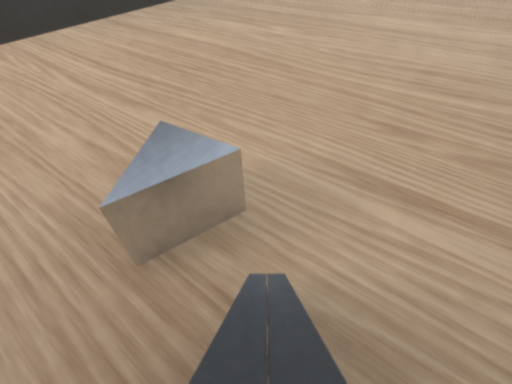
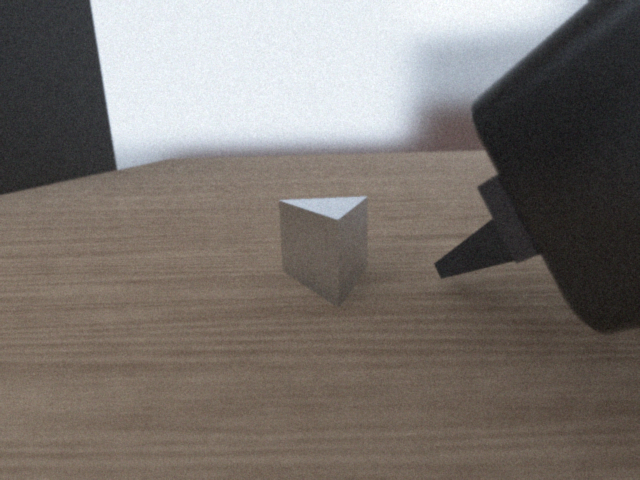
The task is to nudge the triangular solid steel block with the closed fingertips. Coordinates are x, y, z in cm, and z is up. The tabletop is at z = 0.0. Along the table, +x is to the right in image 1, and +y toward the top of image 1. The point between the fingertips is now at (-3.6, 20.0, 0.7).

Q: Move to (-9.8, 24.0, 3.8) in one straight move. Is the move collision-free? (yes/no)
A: no

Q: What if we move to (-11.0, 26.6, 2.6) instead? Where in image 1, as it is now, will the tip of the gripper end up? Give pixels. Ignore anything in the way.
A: (104, 134)
